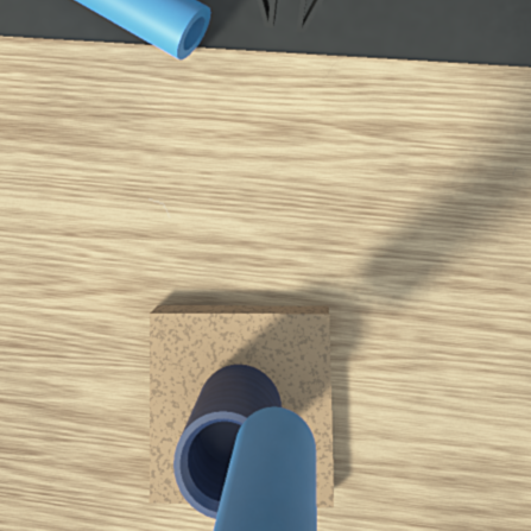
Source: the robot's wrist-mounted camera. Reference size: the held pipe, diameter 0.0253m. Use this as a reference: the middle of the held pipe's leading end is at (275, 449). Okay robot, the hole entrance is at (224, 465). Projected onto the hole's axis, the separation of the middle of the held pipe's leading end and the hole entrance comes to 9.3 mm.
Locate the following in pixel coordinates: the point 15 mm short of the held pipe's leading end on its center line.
(271, 484)

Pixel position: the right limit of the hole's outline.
(262, 475)

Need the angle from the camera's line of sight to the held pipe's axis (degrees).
32.3

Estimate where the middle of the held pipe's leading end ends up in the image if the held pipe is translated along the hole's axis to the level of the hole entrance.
(277, 430)

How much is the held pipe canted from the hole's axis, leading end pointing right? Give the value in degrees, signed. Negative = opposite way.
0.1

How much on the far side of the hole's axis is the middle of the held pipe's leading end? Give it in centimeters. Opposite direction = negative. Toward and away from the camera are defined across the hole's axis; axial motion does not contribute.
-1.5

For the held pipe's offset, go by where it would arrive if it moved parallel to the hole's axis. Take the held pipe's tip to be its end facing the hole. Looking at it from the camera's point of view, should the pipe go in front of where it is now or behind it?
behind
